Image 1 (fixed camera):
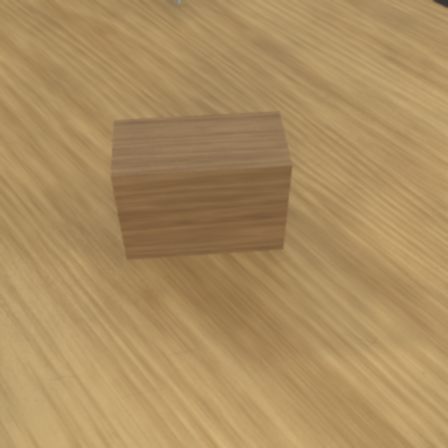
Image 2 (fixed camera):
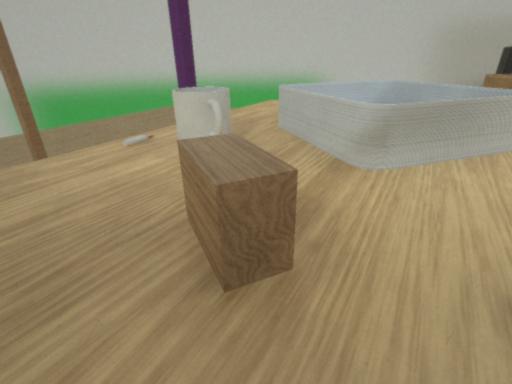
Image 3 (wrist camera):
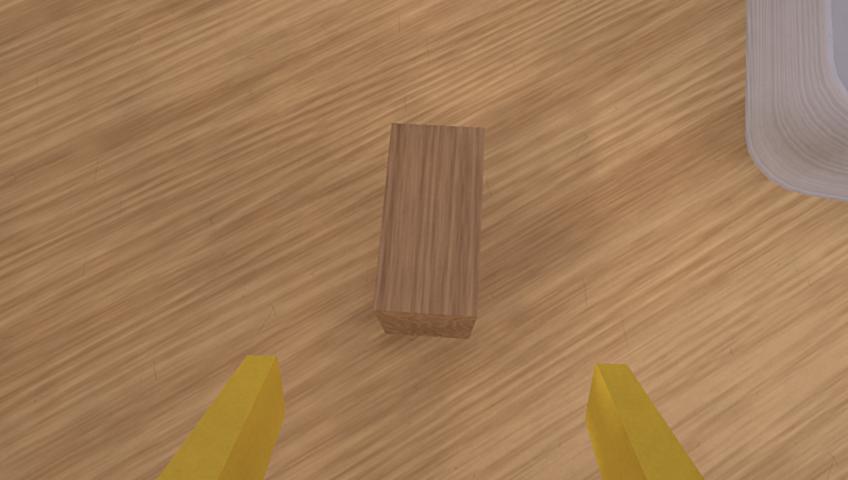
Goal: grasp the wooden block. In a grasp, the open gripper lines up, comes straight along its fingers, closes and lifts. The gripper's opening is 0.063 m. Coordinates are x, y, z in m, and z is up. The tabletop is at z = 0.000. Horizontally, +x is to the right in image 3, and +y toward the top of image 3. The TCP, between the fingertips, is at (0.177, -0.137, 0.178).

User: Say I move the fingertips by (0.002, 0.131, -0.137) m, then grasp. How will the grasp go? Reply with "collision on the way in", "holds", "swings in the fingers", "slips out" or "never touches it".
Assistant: holds

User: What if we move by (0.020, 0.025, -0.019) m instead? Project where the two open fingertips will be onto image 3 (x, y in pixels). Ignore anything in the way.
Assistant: (387, 285) and (639, 291)

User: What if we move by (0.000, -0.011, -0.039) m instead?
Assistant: (317, 433) and (553, 440)

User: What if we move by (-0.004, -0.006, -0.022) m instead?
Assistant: (285, 416) and (549, 423)

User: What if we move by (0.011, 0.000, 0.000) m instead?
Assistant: (335, 383) and (645, 390)
